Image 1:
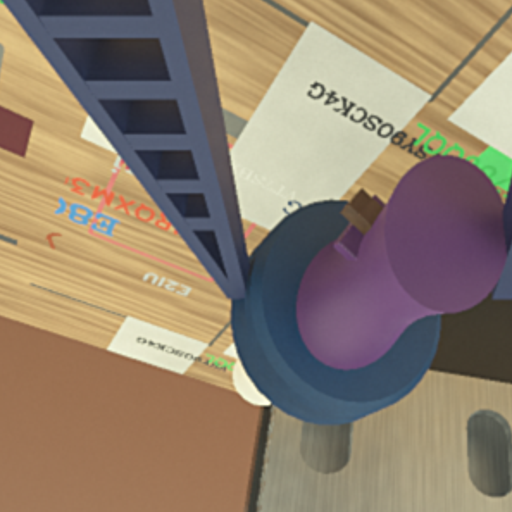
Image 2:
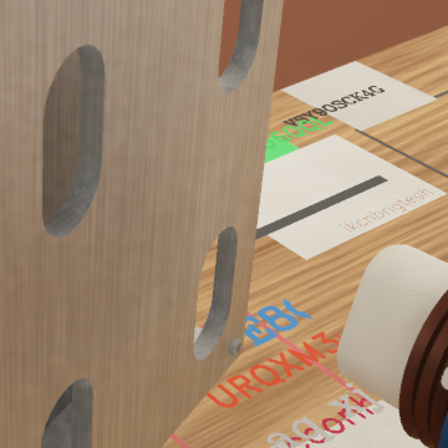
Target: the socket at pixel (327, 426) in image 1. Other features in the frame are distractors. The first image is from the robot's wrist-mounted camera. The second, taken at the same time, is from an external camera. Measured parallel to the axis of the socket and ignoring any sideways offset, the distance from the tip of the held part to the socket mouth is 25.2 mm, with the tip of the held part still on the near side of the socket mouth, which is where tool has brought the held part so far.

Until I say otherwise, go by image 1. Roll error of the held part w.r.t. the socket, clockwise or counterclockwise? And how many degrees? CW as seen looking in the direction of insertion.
24° clockwise

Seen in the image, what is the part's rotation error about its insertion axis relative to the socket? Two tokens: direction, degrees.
clockwise 24

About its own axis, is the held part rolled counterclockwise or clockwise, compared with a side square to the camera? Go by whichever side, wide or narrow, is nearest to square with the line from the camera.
counterclockwise

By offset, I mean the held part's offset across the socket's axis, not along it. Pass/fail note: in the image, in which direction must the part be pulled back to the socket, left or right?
Right

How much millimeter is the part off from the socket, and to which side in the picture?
23 mm to the left

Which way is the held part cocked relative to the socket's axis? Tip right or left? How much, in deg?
20° left

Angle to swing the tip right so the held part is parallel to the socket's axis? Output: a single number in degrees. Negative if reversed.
+20

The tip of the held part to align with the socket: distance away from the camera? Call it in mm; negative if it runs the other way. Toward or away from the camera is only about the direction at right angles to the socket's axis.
-3

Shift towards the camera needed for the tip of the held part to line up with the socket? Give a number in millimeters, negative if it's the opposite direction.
+3

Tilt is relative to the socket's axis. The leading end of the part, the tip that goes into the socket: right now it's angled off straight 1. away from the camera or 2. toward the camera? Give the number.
1

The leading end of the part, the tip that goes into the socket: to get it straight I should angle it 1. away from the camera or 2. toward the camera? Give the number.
2

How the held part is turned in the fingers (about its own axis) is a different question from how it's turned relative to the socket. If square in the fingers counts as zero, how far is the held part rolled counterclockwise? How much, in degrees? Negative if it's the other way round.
-31
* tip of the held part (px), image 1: x=270, y=360
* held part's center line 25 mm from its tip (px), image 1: x=310, y=331
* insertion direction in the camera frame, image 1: [-0.21, 0.51, 0.83]
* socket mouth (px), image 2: x=215, y=294
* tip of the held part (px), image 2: x=373, y=310
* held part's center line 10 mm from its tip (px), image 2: x=413, y=331
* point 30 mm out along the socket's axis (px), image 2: x=358, y=351
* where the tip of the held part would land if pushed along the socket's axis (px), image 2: x=260, y=268
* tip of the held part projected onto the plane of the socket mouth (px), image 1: x=262, y=397
